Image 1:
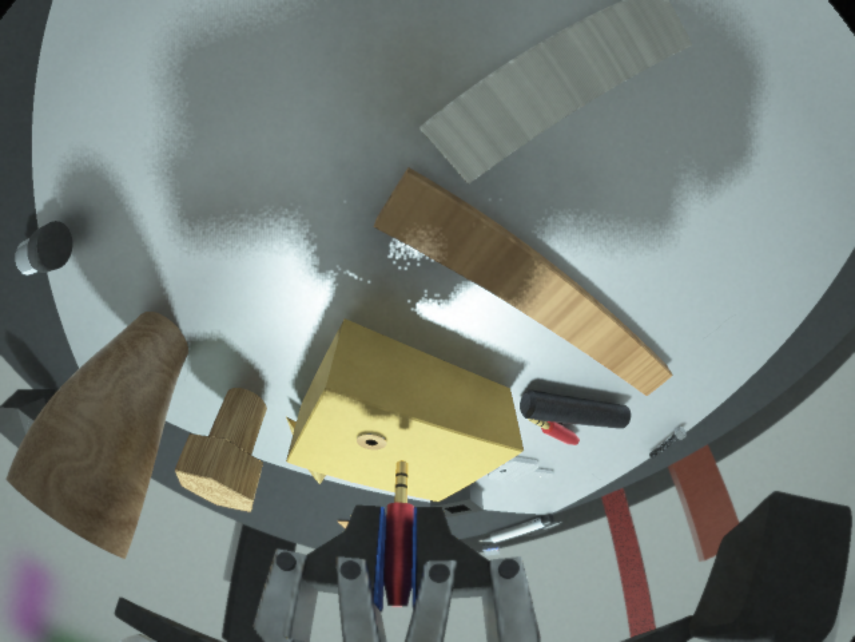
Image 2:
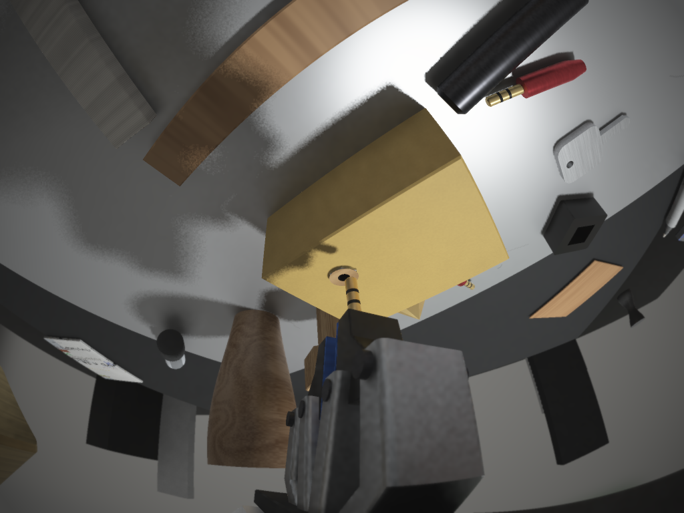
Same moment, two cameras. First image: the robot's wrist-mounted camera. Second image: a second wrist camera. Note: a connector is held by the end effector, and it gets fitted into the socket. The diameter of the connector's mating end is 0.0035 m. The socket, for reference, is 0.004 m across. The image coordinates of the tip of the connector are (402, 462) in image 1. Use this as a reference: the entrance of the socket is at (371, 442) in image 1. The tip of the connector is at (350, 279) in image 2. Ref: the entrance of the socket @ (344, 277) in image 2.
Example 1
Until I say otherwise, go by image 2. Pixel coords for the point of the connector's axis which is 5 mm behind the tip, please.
(352, 294)
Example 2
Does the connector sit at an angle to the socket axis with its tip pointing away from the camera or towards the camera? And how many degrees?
0°
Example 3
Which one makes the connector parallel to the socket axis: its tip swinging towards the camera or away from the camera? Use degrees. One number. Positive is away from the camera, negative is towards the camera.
0
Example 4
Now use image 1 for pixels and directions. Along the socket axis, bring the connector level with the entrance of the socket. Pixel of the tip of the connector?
(403, 438)
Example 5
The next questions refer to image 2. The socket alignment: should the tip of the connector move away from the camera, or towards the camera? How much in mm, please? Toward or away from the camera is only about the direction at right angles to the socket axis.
10 mm away
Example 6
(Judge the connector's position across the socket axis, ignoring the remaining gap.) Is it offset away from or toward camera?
Toward
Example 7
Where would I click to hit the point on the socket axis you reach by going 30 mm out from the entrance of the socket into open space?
(354, 365)
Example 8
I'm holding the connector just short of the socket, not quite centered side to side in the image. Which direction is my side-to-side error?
Rightward.
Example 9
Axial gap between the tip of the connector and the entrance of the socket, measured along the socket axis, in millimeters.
8 mm
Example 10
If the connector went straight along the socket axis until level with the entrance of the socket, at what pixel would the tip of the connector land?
(347, 257)
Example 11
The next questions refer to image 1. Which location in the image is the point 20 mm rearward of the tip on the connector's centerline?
(399, 527)
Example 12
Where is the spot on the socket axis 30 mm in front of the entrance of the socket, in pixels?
(362, 534)
